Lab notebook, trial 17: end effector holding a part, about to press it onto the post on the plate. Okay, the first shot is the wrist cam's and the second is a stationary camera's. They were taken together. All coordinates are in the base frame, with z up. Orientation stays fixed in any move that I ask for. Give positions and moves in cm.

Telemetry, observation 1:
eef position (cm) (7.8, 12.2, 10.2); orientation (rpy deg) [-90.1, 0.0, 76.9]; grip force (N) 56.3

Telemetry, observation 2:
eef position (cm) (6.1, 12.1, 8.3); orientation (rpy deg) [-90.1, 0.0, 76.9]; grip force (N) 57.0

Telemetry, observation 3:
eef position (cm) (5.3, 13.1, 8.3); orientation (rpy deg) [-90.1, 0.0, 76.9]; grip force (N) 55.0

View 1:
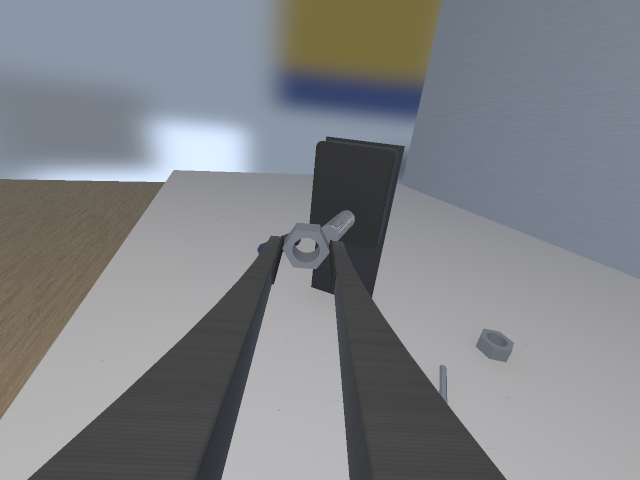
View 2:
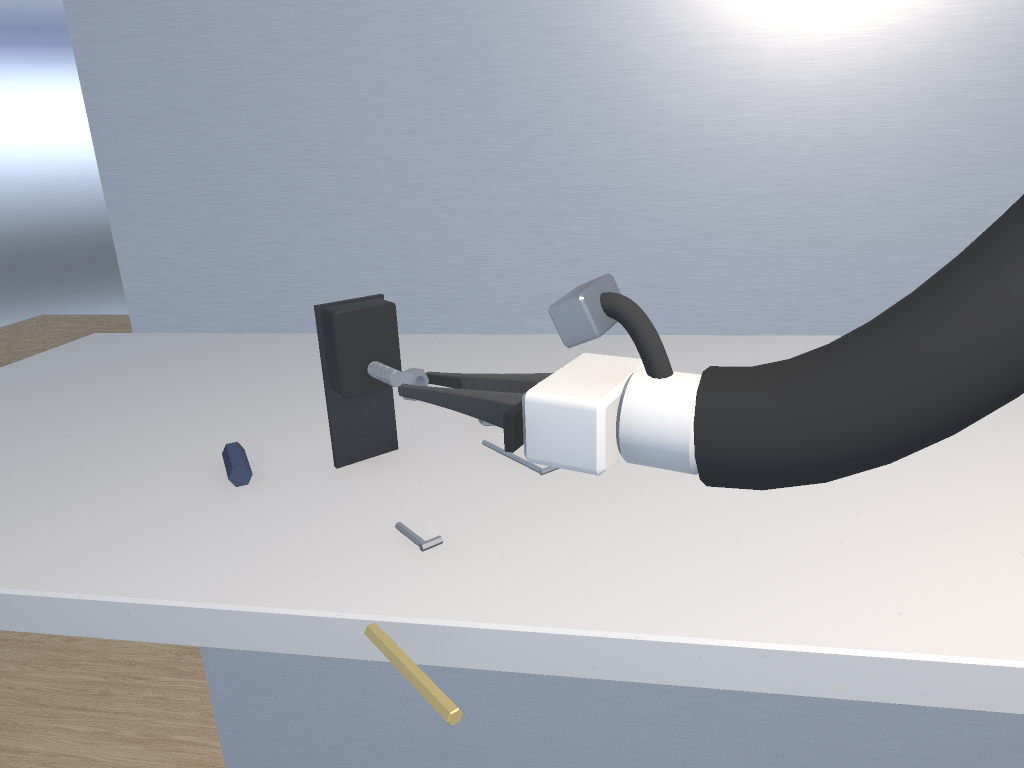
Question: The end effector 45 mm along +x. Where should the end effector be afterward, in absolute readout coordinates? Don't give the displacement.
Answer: (9.8, 13.1, 8.3)
